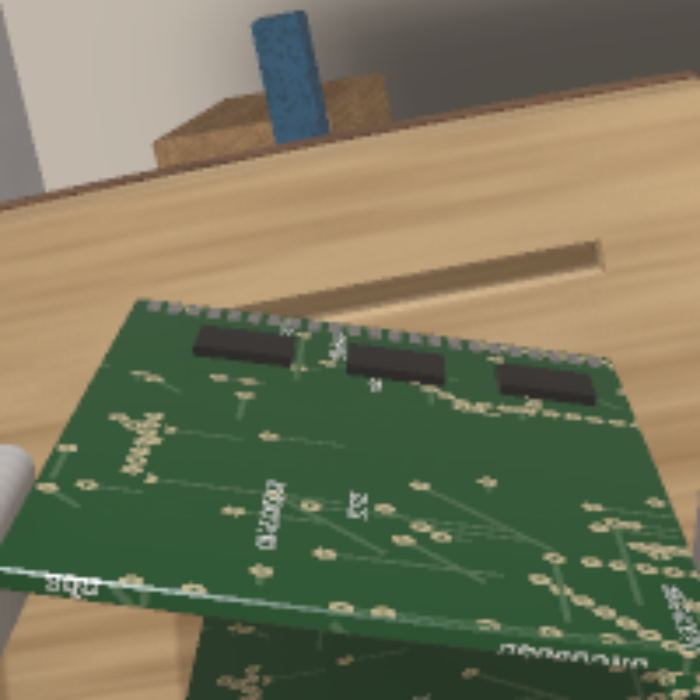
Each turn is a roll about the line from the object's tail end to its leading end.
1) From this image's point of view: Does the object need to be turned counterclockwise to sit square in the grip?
Yes

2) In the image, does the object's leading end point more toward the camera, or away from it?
Away

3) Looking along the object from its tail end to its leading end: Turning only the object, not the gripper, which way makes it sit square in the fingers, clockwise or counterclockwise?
Counterclockwise

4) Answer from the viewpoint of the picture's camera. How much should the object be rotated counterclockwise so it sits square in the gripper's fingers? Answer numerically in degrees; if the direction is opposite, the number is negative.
6

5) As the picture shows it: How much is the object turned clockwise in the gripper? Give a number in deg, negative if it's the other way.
6
